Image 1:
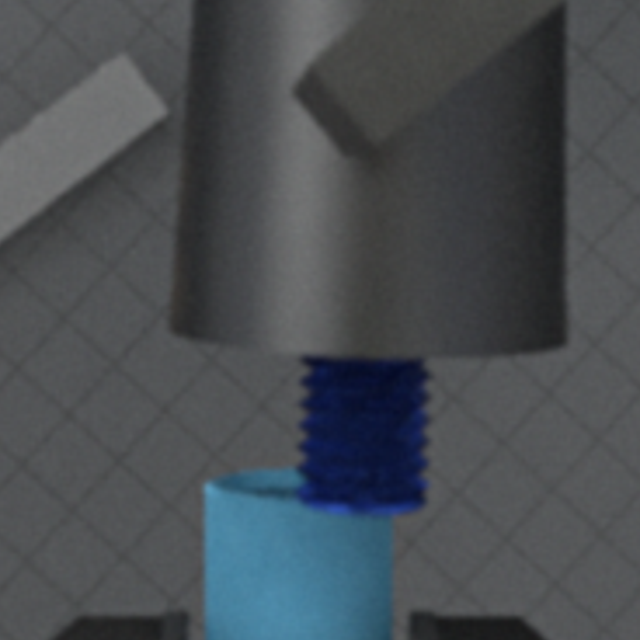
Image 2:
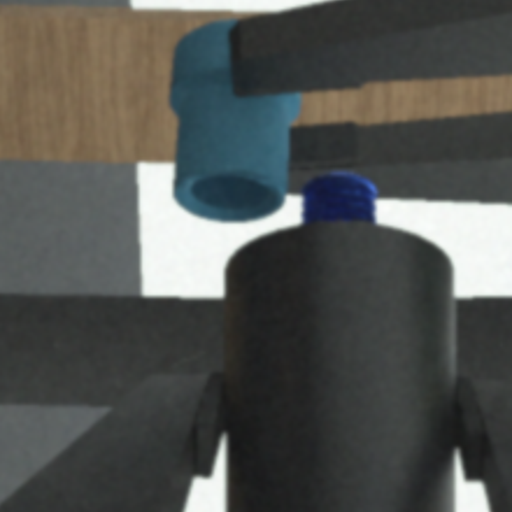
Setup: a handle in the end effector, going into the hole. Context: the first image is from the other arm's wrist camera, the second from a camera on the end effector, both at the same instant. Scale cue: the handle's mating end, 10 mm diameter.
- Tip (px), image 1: [361, 503]
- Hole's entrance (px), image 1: [299, 482]
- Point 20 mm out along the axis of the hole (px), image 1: [299, 235]
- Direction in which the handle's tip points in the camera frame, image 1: [-0.03, 1.00, 0.09]
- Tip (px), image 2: [338, 190]
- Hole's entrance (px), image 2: [229, 199]
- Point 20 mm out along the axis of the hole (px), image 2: [220, 340]
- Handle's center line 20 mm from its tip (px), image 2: [339, 332]
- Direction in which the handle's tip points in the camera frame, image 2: [-0.01, -0.85, 0.52]
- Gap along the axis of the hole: 1.0 mm
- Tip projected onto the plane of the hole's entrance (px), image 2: [338, 183]
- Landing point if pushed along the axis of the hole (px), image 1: [361, 516]
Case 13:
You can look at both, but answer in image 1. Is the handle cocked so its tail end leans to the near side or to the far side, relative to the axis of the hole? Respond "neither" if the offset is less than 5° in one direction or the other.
neither
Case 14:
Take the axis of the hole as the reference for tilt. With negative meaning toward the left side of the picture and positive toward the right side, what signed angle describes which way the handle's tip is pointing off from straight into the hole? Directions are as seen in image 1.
-1.8°
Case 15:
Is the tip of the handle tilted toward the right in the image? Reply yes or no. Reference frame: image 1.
no
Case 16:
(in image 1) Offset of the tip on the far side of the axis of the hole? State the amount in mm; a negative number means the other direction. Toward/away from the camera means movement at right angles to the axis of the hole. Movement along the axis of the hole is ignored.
-14.5
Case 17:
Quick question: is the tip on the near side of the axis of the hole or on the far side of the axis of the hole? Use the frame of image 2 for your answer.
Near side
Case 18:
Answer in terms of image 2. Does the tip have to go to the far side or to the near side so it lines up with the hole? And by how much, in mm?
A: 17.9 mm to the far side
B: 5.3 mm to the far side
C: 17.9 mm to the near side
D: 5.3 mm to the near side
B
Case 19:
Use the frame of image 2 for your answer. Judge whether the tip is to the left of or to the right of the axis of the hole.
Right
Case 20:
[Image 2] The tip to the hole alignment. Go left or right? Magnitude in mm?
Left, 14.3 mm
